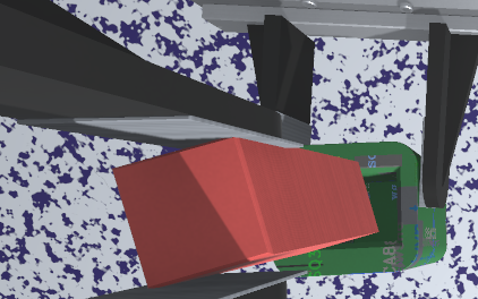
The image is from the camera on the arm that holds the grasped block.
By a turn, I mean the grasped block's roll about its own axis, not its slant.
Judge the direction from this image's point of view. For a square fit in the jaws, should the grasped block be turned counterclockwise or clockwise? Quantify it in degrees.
Clockwise, 14 deg
